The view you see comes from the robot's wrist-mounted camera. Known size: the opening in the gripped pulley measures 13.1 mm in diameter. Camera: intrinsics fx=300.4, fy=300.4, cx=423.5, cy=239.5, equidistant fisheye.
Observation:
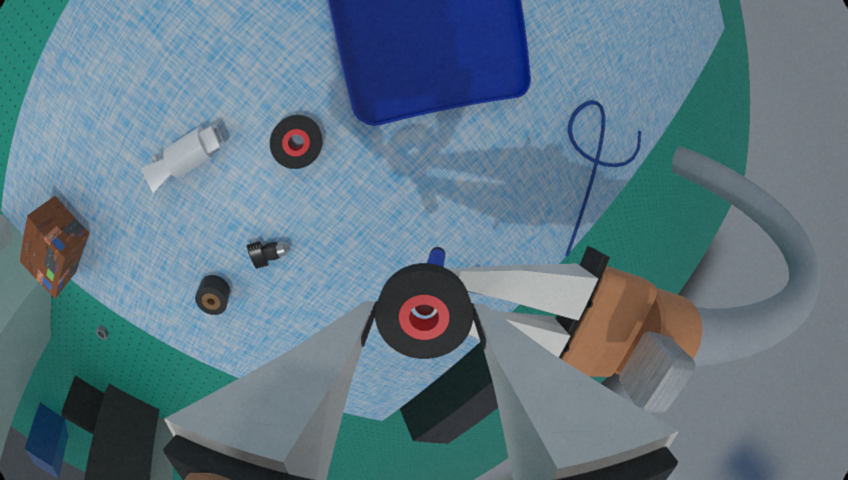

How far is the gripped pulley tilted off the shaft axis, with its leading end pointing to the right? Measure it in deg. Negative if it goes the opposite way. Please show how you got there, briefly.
Leading end at (424, 306)
10 mm back along its center line: (424, 315)
If it were straight, that would be at (422, 315)
The difference has a component of 2.0 px to the right
At about 2.26 px/mm, that's 2.0 / 2.26 = 0.9 mm
Its back end leans asin(0.9 / 10) = 5° that way, so its leading end points to the left
Answer: -5
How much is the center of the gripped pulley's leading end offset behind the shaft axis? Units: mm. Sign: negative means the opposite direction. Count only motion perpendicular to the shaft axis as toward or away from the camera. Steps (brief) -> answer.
Leading end at (424, 306), shaft at (424, 306)
Gap along the axis ≈ 2.8 mm
Pushed straight on, it lands at (425, 303)
Its miss has a component of 2.8 px toward the viewer
Scale that way ≈ 1.88 px/mm
Offset = 2.8 / 1.88 = 1.5 mm
Answer: -1.5
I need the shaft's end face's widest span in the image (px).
21
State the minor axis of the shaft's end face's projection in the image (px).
18
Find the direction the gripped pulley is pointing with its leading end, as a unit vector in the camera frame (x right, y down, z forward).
[0.01, -0.19, 0.98]
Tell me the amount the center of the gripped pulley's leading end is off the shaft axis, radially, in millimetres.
1.5
